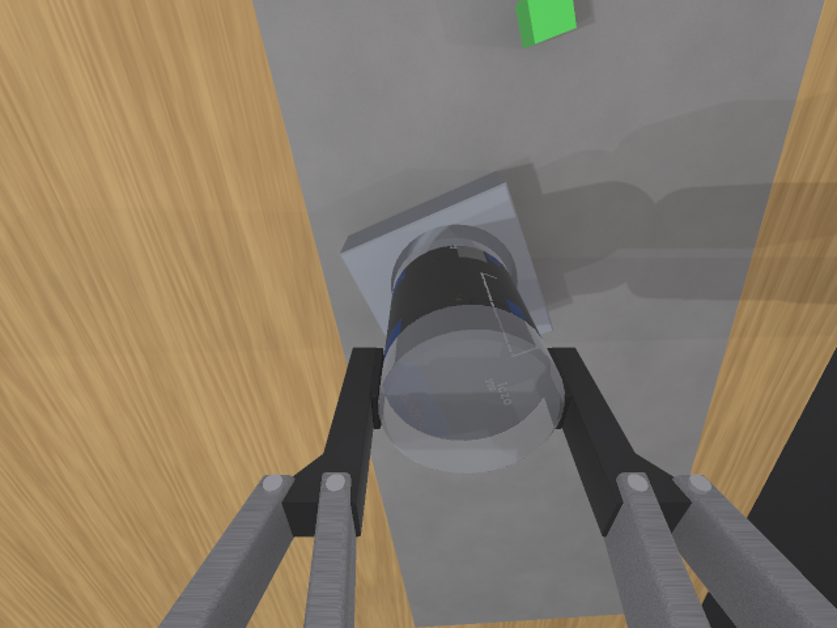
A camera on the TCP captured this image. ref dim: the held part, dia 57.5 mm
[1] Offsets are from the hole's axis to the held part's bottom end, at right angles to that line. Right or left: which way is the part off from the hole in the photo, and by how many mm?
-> Left, 2 mm
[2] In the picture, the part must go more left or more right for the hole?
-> More right
